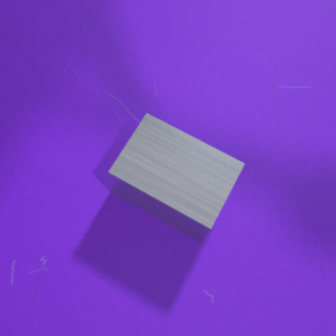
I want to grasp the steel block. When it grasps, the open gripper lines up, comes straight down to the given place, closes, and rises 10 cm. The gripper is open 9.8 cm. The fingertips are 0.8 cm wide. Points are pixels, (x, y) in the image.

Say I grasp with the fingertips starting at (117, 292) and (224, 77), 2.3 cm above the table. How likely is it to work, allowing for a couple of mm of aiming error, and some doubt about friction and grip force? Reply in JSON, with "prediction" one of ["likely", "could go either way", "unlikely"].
{"prediction": "could go either way"}
